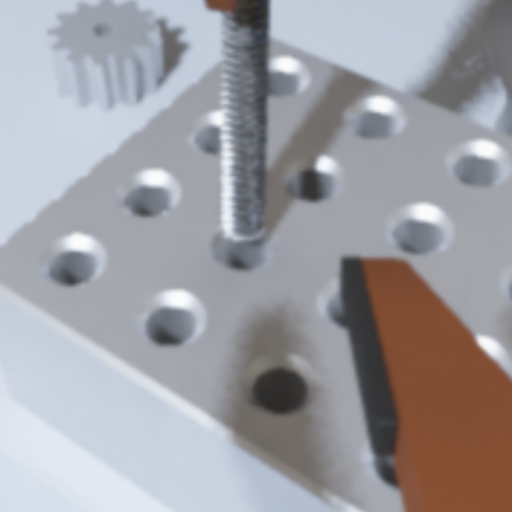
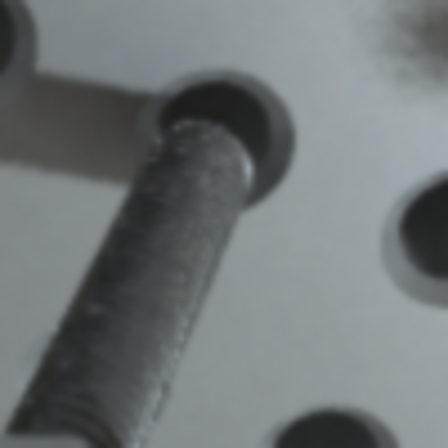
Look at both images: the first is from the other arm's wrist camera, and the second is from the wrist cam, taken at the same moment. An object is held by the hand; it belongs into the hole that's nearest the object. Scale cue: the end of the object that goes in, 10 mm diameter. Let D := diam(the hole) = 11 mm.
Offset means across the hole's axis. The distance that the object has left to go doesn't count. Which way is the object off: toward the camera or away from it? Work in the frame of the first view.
Away from the camera, 1.6 mm.

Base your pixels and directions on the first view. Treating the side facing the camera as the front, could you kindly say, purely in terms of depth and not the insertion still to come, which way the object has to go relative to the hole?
Toward the front

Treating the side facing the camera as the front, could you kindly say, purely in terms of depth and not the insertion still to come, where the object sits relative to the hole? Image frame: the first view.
Behind it

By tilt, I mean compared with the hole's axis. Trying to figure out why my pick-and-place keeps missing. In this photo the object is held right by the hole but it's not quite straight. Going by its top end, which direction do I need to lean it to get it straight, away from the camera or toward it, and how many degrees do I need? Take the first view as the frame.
Toward the camera, 15°

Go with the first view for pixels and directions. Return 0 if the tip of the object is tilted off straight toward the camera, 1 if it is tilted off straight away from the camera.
0

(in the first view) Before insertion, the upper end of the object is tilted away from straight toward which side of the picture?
Right

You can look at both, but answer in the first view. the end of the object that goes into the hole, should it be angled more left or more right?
right

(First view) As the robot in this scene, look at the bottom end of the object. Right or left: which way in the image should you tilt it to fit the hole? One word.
right
